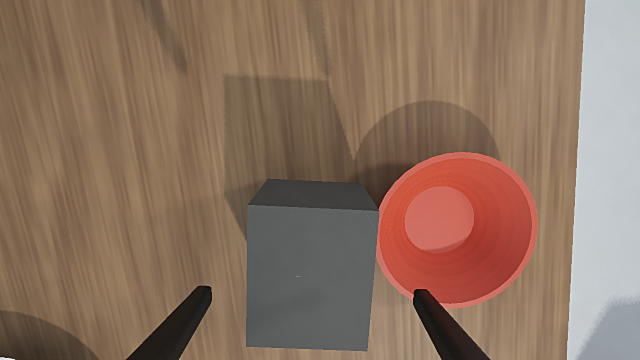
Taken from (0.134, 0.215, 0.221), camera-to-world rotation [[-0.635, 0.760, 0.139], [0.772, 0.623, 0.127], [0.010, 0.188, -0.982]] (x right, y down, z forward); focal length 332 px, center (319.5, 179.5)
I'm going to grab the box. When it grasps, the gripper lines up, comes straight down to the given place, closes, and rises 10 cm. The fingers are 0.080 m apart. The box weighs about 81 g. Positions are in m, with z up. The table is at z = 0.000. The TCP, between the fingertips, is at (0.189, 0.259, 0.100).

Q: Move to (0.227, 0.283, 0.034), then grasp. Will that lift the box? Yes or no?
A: Yes

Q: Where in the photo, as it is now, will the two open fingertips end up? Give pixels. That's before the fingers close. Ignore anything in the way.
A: (239, 305) and (369, 307)

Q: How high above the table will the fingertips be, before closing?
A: 0.034 m
